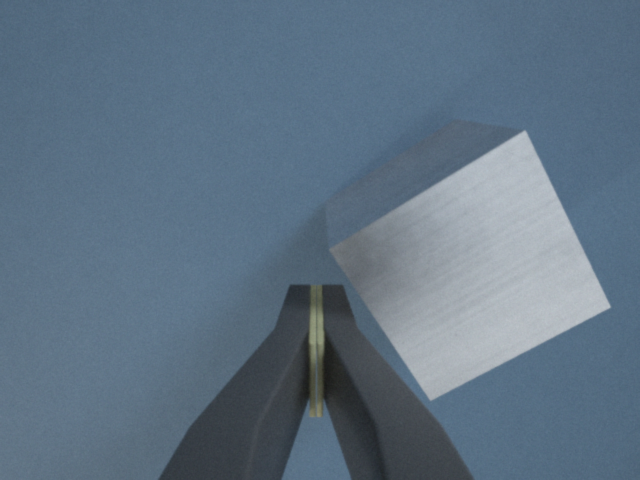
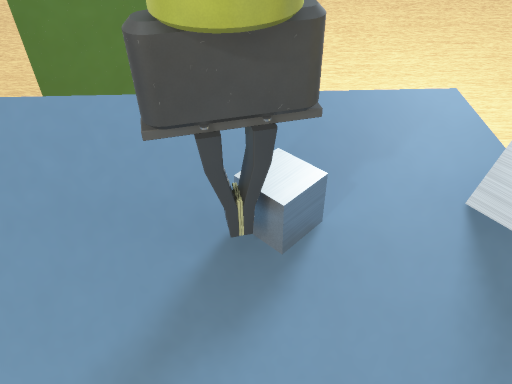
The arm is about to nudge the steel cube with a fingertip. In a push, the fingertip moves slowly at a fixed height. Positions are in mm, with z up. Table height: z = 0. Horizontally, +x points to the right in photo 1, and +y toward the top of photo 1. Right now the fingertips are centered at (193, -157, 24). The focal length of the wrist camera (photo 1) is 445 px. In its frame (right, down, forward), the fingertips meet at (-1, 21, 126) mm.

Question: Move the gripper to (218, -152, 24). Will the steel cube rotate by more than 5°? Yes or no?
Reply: Yes

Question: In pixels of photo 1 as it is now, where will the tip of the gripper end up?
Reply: (405, 300)

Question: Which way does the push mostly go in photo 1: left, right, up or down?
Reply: right
